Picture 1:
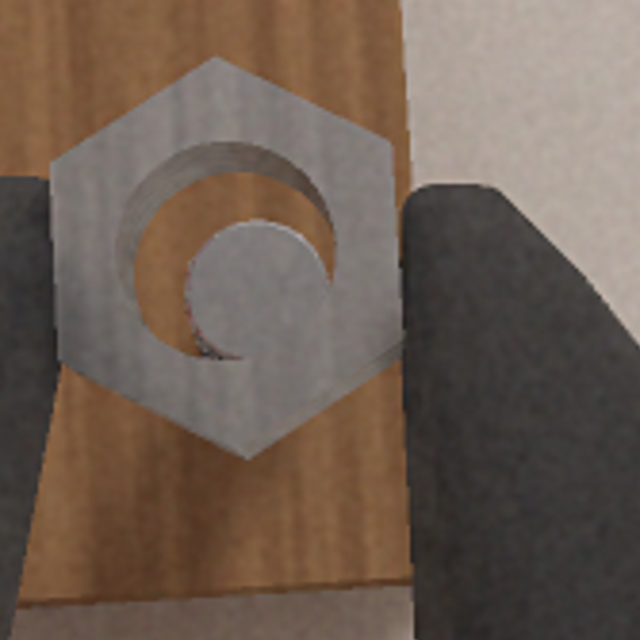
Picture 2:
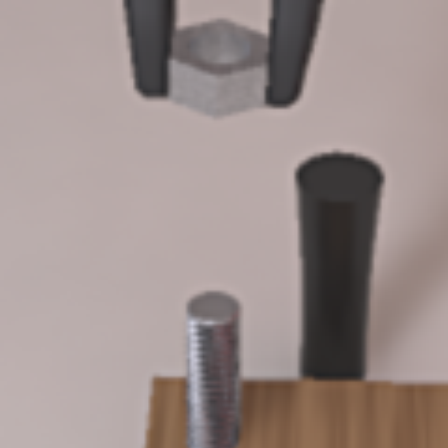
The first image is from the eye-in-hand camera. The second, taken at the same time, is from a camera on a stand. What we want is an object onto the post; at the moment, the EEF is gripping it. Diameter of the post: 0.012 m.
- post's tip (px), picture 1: [256, 291]
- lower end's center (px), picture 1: [237, 274]
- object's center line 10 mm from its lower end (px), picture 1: [225, 251]
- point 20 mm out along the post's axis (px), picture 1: [252, 261]
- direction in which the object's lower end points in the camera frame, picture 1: [0.02, 0.14, 0.99]
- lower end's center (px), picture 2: [217, 89]
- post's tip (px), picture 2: [213, 306]
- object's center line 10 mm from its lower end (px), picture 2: [219, 48]
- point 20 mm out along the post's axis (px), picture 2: [213, 229]
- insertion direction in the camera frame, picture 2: [-0.06, 0.83, 0.56]
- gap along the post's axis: 0.051 m
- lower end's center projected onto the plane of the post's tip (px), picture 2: [217, 293]
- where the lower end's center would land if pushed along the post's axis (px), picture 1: [253, 349]
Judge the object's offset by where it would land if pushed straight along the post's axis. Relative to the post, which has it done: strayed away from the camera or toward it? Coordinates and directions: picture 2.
away
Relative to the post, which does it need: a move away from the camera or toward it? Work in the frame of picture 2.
toward
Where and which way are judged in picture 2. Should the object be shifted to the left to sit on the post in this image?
Yes
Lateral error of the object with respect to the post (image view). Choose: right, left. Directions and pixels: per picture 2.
Right
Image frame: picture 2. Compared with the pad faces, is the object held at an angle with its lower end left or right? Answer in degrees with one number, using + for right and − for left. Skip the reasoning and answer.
-2
